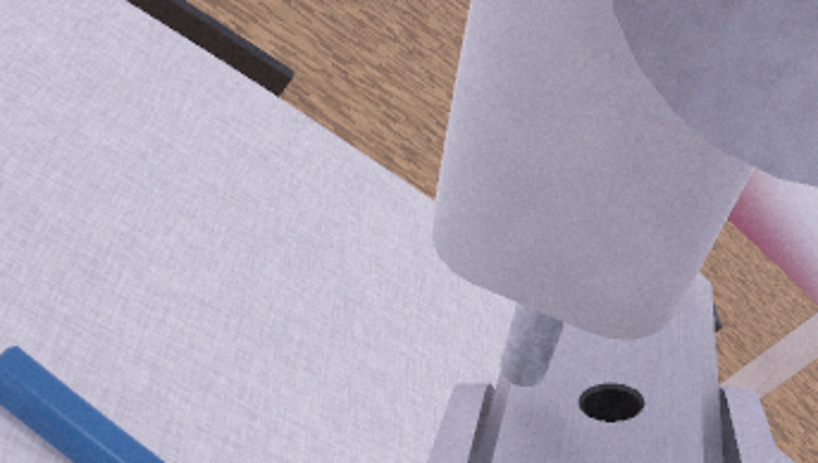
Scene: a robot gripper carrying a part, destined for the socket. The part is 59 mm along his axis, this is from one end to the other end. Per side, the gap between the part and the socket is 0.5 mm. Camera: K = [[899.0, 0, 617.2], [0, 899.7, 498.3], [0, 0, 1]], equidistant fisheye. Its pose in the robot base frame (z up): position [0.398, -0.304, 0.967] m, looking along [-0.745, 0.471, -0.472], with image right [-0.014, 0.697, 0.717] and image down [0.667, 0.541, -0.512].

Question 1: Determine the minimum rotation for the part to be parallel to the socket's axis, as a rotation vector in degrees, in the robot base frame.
[15, -15, -15]
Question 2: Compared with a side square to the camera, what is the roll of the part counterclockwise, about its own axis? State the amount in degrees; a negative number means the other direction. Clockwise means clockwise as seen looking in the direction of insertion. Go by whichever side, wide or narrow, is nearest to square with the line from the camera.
-5
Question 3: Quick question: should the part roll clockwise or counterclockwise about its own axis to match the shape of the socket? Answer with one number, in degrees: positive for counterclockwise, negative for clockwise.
12
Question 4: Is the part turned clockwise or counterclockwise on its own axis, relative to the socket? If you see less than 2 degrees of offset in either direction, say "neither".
clockwise
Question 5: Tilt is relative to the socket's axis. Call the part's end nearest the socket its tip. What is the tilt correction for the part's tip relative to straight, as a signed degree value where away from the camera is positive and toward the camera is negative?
-22°
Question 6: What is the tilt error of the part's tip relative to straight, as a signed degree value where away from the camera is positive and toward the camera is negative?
+22°
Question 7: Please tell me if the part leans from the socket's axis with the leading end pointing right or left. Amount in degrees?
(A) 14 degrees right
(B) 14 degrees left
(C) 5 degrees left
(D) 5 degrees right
B
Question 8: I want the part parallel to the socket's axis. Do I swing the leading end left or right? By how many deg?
right, 14 degrees
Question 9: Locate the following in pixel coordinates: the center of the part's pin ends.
(557, 298)
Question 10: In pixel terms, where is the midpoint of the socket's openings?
(616, 347)
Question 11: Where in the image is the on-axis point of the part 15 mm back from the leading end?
(594, 192)
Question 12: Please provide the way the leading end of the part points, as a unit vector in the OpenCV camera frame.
[-0.26, 0.43, 0.87]
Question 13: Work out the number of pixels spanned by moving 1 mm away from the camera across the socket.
5.3
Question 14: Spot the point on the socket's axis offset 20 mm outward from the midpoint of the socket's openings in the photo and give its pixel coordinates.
(620, 160)
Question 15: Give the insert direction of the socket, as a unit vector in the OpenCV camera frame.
[-0.02, 0.74, 0.67]
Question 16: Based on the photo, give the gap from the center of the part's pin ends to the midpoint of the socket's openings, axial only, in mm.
5.5 mm
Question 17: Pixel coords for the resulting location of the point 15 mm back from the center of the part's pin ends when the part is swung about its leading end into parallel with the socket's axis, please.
(554, 154)
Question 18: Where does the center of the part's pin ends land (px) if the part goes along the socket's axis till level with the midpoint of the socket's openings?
(558, 345)
